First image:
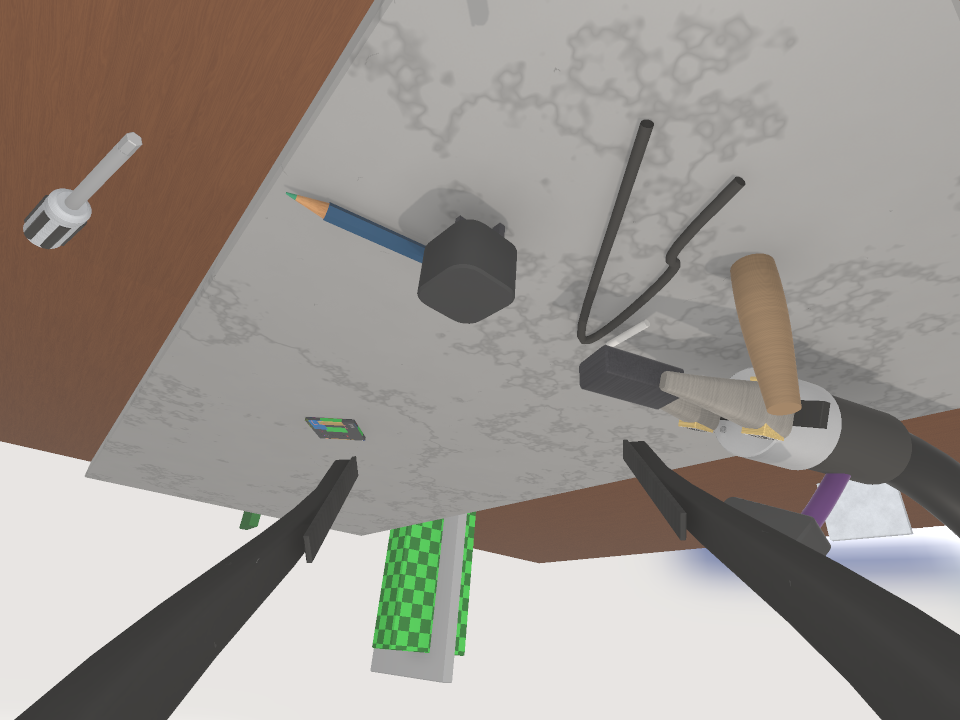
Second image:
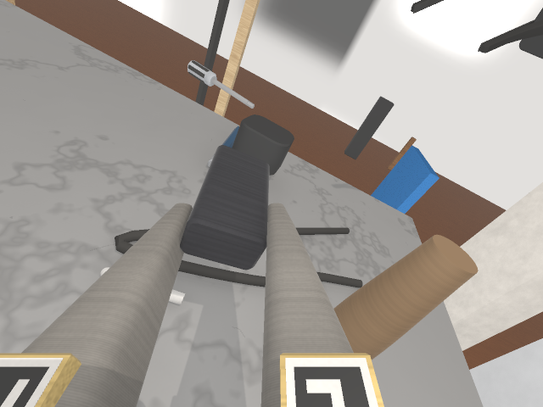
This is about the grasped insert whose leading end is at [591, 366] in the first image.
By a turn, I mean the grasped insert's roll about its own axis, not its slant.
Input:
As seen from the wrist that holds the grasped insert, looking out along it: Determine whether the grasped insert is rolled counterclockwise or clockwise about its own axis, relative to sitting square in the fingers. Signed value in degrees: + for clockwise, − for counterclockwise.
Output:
+24
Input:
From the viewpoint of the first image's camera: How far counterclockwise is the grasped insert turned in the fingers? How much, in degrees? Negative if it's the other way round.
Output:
+24
